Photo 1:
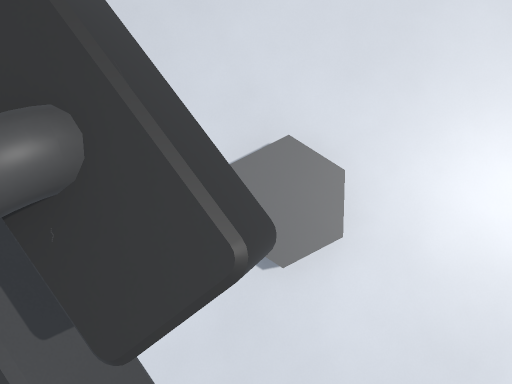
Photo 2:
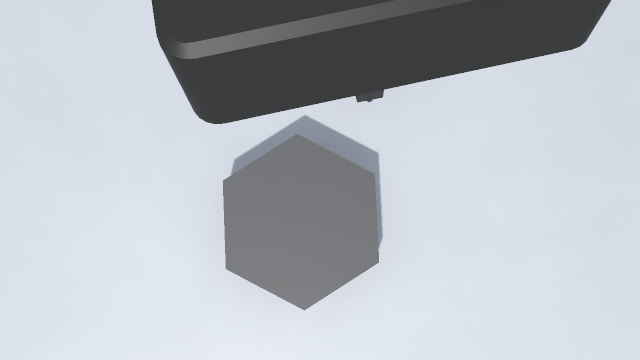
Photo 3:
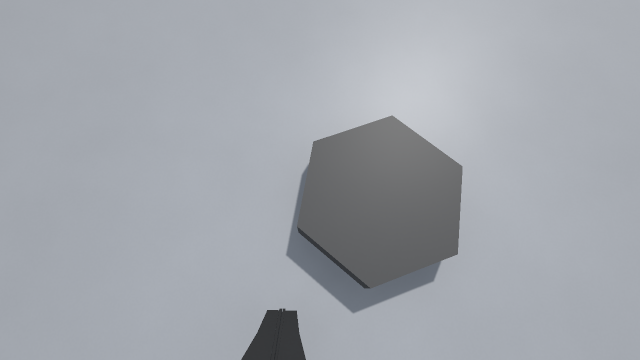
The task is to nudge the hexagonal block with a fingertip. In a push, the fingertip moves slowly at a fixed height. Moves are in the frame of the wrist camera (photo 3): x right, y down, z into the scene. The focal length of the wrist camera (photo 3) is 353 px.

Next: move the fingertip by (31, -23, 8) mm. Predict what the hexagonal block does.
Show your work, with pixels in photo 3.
The push goes from (282, 327) to (372, 255).
In photo 3, it goes mostly right.
The center of mass is at (378, 200).
The push's line passes below the center of mass.
Pushing right, below the center of mass, turns it counterclockwise.
Answer: It slides, and turns counterclockwise by about 15° (seen from above).

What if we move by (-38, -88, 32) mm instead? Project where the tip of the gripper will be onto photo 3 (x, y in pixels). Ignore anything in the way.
(202, 90)
